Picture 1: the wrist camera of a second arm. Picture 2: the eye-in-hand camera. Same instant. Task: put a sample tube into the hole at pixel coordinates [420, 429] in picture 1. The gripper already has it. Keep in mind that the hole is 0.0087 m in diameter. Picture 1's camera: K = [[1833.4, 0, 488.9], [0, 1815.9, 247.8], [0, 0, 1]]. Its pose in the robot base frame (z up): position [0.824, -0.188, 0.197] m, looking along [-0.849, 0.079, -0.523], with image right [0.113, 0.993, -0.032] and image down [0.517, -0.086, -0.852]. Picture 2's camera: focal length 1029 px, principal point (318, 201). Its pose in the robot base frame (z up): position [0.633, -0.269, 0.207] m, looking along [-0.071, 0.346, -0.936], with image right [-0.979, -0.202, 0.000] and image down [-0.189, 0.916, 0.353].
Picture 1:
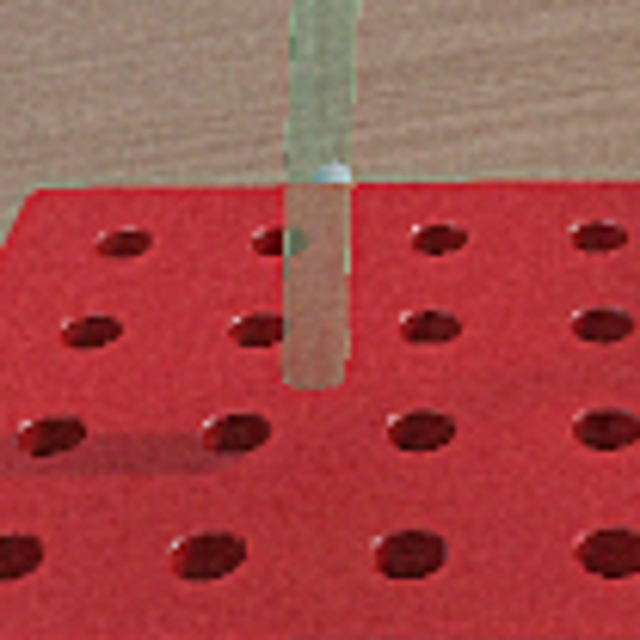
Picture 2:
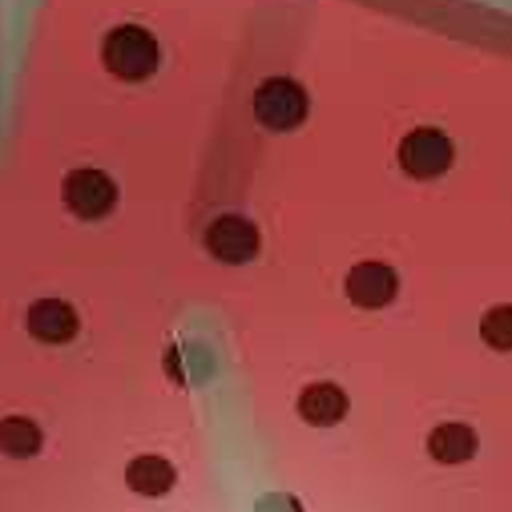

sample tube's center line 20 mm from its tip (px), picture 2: (224, 406)
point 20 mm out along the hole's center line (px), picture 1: (411, 299)

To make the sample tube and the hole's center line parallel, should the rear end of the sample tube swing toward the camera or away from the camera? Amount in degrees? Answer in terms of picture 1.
18.1° toward

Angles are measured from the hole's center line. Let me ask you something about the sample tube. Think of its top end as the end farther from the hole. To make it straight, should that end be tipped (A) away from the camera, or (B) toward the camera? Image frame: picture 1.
B
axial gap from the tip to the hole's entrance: 9 mm
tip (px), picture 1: (313, 381)
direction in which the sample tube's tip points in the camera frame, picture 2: [-0.28, -0.50, 0.82]
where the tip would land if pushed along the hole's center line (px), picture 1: (318, 437)
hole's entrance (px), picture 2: (189, 364)
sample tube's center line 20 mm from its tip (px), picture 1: (317, 226)
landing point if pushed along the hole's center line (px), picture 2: (204, 296)

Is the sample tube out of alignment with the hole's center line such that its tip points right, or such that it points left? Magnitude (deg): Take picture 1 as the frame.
6.6° left

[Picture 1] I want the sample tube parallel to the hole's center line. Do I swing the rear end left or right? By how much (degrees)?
6.6° left
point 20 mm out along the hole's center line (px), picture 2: (173, 431)
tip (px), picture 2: (198, 321)

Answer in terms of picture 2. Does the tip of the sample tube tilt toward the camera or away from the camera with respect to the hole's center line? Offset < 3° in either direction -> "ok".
toward

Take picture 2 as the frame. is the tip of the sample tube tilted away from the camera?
no
